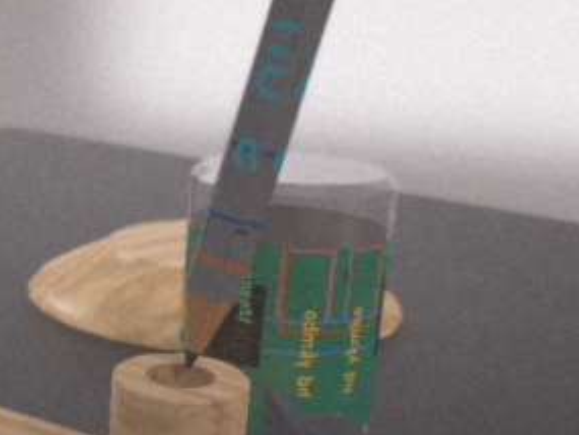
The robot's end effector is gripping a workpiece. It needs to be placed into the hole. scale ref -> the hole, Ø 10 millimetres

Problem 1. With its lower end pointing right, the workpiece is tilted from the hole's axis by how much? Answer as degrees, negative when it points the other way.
-12
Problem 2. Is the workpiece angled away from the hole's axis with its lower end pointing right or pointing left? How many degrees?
left, 12 degrees
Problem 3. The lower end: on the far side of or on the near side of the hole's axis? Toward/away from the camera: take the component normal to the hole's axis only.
far side
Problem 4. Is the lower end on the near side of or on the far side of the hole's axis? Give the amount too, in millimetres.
far side, 2.6 mm
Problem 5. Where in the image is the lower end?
(187, 368)
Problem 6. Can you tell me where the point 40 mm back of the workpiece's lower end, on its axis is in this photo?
(272, 95)
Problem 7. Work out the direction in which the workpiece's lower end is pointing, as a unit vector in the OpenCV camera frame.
[-0.23, 0.92, 0.31]
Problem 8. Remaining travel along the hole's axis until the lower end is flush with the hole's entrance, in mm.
0.2 mm
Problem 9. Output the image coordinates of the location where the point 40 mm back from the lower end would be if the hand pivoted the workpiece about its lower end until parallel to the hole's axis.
(208, 86)
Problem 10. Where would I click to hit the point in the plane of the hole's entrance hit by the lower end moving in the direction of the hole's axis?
(187, 369)
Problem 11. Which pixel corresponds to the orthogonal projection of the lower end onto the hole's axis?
(181, 374)
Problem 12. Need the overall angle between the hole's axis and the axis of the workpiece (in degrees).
12 degrees
